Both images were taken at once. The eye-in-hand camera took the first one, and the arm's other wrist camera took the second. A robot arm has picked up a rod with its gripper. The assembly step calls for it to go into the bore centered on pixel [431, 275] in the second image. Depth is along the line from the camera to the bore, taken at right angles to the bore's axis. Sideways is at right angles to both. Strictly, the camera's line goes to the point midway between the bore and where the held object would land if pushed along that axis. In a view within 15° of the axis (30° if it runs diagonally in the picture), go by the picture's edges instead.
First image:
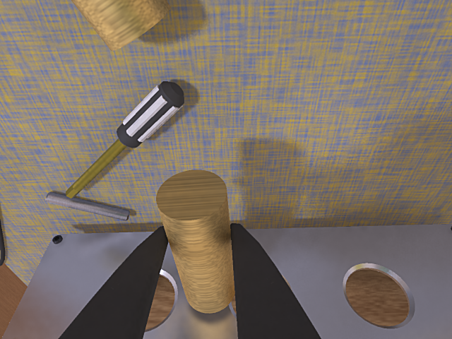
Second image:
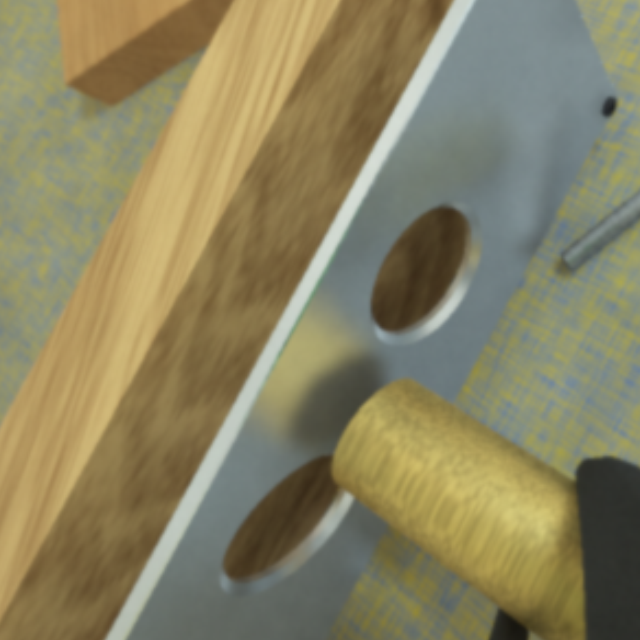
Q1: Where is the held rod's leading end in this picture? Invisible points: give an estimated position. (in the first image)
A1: (210, 287)

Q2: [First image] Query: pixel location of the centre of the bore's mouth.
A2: (145, 297)

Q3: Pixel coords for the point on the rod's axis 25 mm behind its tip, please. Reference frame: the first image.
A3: (205, 263)

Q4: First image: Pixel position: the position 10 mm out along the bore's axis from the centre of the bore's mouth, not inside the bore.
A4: (141, 289)

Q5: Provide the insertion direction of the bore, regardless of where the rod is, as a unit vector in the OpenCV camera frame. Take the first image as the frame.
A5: [0.04, 0.74, 0.67]

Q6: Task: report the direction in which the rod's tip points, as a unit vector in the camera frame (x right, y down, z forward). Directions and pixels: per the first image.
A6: [0.07, 0.76, 0.65]

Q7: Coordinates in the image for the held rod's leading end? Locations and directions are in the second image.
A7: (379, 431)

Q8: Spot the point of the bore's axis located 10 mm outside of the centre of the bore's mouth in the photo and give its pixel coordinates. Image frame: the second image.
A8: (462, 294)

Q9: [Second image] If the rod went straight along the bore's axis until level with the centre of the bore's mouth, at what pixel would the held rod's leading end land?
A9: (359, 416)

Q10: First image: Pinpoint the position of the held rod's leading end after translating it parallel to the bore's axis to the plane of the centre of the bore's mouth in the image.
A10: (211, 293)

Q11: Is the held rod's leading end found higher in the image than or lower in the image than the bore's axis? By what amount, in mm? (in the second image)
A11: 37.3 mm lower

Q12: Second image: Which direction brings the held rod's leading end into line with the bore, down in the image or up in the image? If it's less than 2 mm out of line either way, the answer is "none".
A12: Up

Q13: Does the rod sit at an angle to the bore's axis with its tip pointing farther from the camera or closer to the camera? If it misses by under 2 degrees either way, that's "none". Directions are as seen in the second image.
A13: none

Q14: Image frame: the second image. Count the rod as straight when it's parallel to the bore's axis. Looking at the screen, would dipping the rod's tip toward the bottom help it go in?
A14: No

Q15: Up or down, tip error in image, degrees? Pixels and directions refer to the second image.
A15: Down 2°

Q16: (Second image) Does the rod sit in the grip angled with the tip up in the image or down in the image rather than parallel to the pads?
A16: Down

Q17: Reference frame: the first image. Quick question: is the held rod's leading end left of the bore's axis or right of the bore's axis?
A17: Right
